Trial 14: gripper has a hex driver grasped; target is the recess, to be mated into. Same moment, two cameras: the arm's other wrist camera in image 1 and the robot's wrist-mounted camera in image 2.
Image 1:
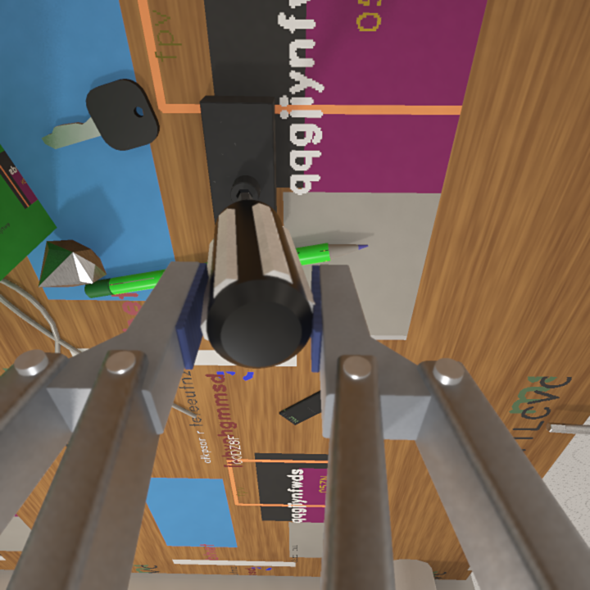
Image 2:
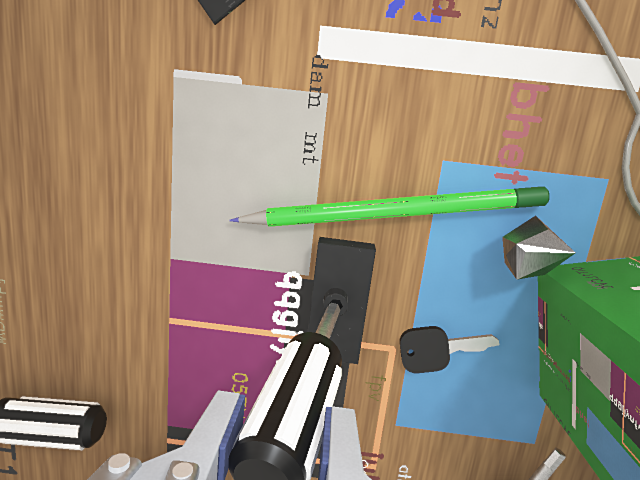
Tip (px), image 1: x=245, y=199
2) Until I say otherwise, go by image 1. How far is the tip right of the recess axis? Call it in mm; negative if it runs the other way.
0.6
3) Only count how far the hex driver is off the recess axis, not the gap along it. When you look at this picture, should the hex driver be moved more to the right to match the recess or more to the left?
left
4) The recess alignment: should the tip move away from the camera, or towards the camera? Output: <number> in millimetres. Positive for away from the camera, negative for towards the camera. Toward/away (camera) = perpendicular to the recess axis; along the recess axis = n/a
0.2
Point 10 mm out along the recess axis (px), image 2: x=335, y=314
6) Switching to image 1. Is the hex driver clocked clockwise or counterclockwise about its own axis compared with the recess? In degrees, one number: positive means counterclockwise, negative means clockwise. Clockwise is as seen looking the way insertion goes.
0.0
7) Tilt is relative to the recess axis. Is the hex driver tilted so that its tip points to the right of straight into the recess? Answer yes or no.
no
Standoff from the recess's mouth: 3.0 mm
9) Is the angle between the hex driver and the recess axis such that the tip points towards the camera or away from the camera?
Away
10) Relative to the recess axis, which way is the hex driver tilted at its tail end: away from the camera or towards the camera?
Towards
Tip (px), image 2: x=333, y=308
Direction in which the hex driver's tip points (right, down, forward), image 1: [-0.14, -0.50, 0.86]
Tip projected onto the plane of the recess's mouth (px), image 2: x=334, y=305
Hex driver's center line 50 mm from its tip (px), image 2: x=305, y=376
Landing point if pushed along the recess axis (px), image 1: x=246, y=196
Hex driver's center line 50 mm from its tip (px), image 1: x=251, y=247
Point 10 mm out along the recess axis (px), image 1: x=241, y=206
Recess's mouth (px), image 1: x=244, y=196
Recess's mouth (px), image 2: x=335, y=305
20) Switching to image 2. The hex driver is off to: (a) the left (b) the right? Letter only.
a
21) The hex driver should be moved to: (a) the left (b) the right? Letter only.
b
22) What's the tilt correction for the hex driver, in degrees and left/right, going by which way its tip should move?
9.7° left
